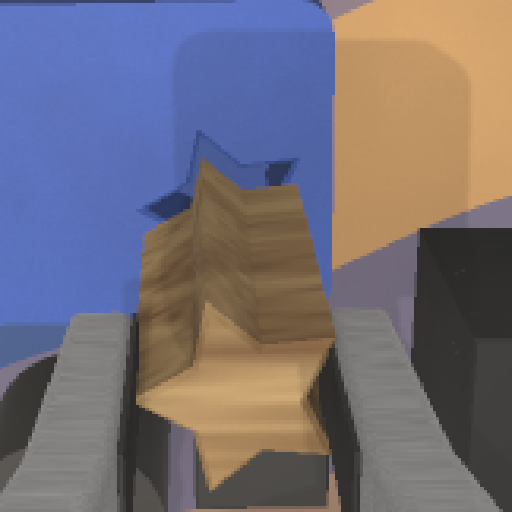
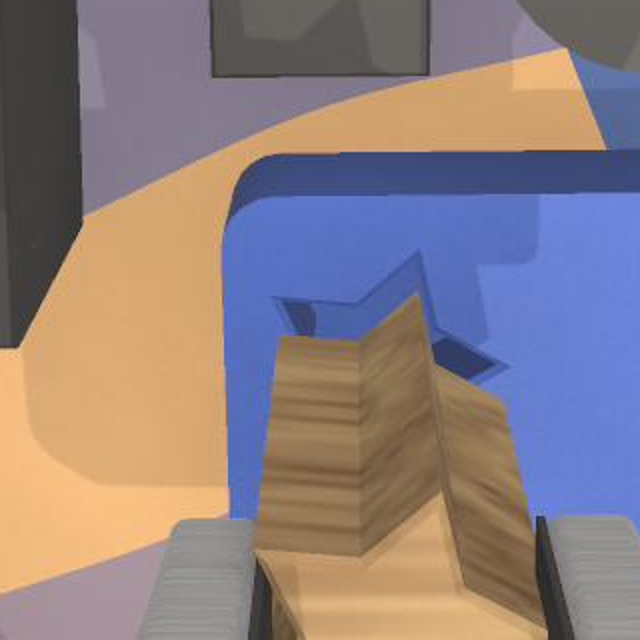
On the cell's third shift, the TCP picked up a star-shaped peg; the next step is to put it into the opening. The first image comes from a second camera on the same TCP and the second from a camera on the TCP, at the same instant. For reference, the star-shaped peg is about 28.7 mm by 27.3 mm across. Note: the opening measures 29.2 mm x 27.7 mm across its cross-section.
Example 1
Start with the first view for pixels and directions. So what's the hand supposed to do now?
It's lined up and straight, so push it straight in.
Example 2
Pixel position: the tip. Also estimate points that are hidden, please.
x=228, y=229
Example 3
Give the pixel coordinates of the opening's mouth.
x=226, y=209
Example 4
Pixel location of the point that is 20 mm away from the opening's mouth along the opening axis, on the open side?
x=230, y=258
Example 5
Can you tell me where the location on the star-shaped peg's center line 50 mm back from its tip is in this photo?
x=243, y=394
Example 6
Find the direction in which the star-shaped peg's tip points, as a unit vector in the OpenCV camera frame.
[0.00, -0.25, 0.97]
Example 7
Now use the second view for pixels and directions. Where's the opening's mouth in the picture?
x=378, y=368
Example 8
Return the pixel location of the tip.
x=379, y=398
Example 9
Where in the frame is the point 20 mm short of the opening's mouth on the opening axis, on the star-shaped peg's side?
x=382, y=439
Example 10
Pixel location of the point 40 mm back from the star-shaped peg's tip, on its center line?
x=387, y=571
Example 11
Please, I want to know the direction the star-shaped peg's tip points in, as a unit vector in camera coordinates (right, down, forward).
[0.01, -0.23, 0.97]
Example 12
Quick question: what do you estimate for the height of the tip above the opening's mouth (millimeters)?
9 mm
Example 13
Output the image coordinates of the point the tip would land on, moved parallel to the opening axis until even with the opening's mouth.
x=378, y=368
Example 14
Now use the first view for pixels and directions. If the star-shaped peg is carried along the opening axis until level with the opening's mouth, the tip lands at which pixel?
x=227, y=209
